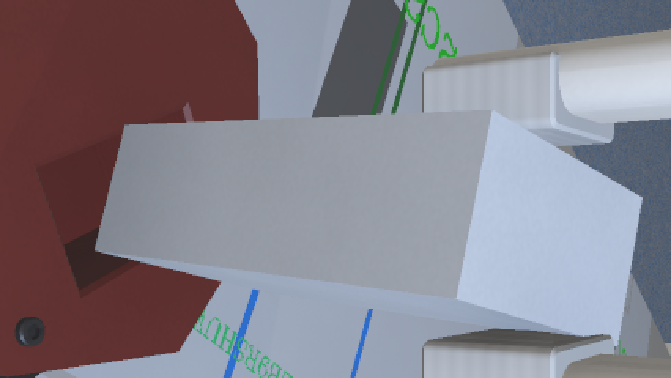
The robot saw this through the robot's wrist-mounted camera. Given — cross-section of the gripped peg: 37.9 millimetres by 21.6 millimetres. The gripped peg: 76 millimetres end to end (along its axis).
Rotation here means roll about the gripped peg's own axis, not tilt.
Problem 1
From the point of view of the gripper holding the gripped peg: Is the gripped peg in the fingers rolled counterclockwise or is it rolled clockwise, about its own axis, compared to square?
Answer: clockwise
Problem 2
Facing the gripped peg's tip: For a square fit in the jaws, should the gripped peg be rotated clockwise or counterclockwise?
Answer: clockwise
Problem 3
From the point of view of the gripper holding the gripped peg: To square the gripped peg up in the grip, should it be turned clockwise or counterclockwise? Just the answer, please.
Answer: counterclockwise
